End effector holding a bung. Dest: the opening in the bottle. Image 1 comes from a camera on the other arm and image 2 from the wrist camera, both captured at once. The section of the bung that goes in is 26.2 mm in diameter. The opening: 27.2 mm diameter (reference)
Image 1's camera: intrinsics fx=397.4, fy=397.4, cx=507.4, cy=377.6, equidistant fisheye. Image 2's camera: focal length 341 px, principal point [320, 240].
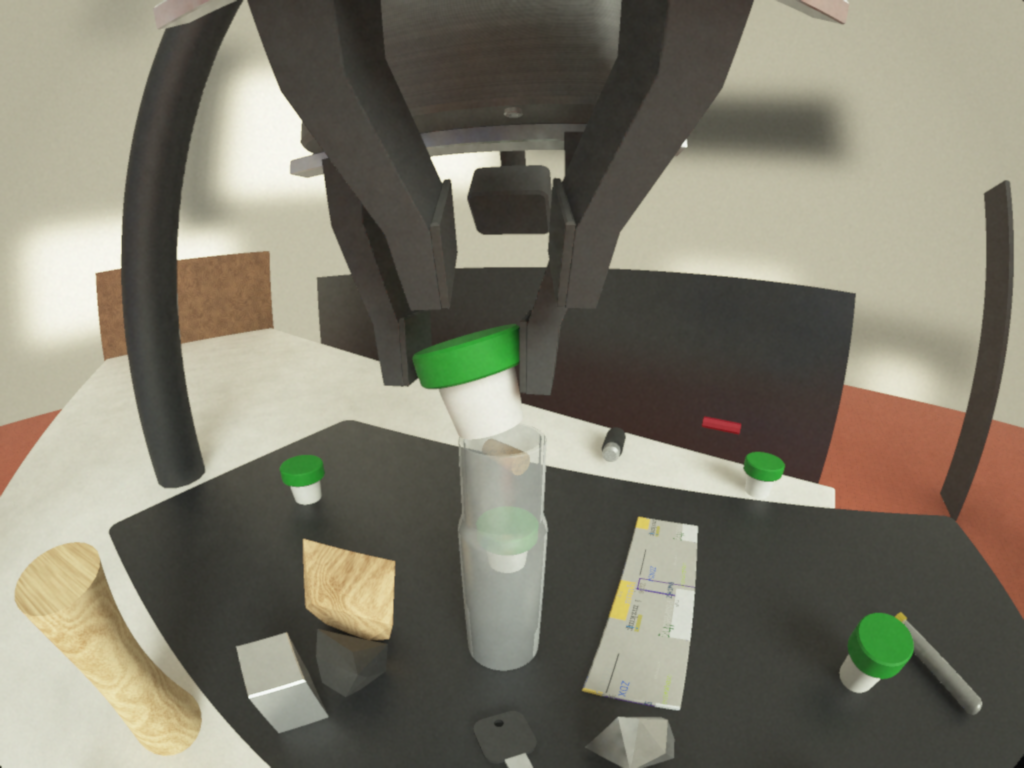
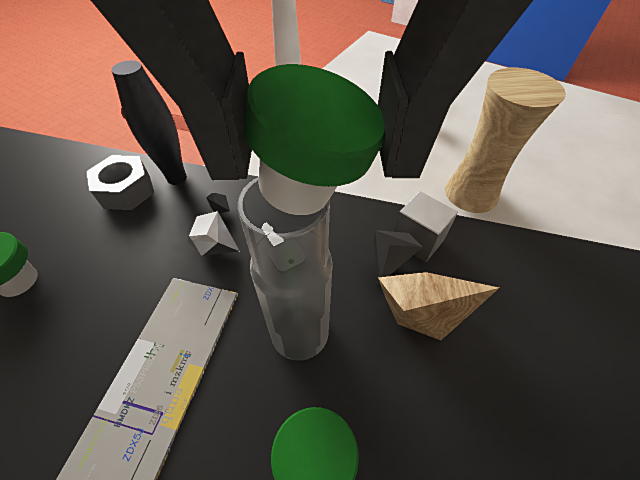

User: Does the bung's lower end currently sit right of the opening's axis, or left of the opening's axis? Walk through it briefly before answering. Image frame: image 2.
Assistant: Leading end at [294, 186], opening at [283, 200]
Gap along the axis ≈ 5.0 mm
Pushed straight in, it lands at [295, 197]
Its miss has a component of 12.0 px right
Scale that way ≈ 3.02 px/mm
Offset = 12.0 / 3.02 = 4.0 mm
=> right
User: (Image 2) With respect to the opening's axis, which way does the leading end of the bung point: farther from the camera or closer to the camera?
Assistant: farther
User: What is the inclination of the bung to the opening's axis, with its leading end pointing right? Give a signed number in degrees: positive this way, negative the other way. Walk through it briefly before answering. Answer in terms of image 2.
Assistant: Leading end at [294, 186]
30 mm back along its center line: [321, 106]
If it were straight, that would be at [287, 100]
The difference has a component of 32.7 px right
At about 3.96 px/mm, that's 32.7 / 3.96 = 8.3 mm
Its back end leans asin(8.3 / 30) = 16° that way, so its leading end points left
=> -16
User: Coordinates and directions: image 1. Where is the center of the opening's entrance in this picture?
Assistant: [502, 437]
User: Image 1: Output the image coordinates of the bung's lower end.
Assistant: [490, 425]
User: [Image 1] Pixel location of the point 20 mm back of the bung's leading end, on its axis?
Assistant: [473, 369]
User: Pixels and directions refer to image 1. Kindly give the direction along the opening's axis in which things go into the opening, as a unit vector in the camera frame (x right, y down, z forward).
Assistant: [0.00, 0.97, 0.26]
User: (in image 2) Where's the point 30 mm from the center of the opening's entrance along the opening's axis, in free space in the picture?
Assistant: [274, 121]
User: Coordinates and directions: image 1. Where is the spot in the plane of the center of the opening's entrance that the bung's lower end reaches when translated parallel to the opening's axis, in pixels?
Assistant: [490, 438]
